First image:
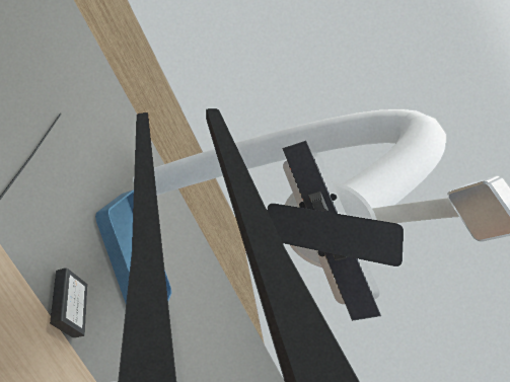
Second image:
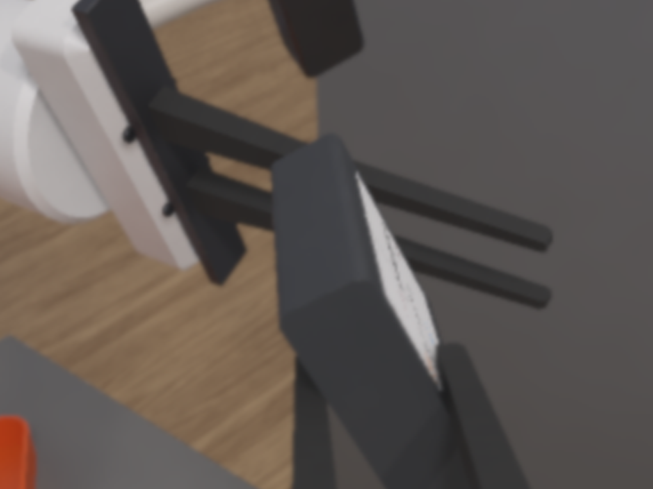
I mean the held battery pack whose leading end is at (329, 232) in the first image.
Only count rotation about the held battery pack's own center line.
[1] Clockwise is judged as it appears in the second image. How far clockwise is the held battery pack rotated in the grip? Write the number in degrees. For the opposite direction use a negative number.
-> -26
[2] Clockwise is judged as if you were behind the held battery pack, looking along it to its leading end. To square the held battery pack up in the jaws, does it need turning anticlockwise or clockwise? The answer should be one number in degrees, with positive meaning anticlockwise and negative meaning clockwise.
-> -26
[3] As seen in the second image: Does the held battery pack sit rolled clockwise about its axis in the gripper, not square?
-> no
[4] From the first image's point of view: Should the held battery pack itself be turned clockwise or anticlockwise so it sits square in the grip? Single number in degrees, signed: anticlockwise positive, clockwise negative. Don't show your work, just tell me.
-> 26
